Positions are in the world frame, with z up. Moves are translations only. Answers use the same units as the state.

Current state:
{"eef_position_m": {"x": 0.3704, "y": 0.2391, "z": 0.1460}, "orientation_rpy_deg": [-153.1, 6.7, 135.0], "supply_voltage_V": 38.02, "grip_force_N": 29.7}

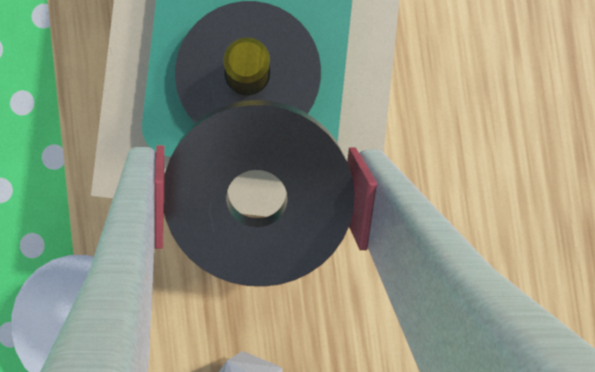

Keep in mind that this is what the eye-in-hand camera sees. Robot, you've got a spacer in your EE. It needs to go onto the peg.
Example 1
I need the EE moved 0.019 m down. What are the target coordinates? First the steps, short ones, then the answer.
Now at {"x": 0.3704, "y": 0.2391, "z": 0.1460}
Move by {"x": 0.0000, "y": 0.0000, "z": -0.0190}
x: 0.3704 + 0.0000 = 0.3704
y: 0.2391 + 0.0000 = 0.2391
z: 0.1460 - 0.0190 = 0.1270
Answer: {"x": 0.3704, "y": 0.2391, "z": 0.1270}

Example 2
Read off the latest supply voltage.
38.02 V
